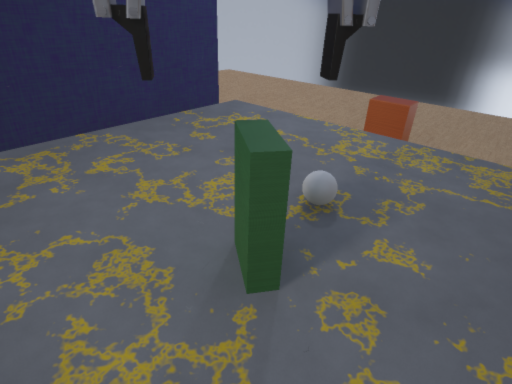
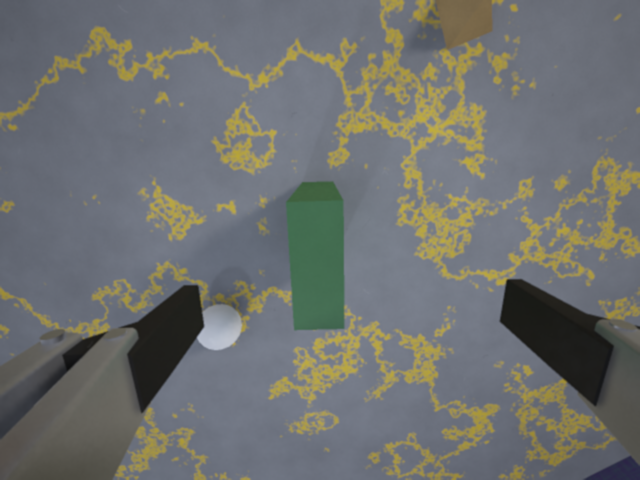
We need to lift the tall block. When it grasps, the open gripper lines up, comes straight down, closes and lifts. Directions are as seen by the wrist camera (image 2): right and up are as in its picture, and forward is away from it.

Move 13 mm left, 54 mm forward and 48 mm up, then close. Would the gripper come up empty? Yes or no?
No

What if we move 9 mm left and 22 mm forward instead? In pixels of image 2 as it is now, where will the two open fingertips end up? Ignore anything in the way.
(202, 295) and (451, 290)

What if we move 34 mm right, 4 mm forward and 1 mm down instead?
(294, 307) and (587, 302)

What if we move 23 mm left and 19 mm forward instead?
(166, 296) and (420, 291)

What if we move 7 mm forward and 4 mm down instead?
(209, 312) and (490, 307)
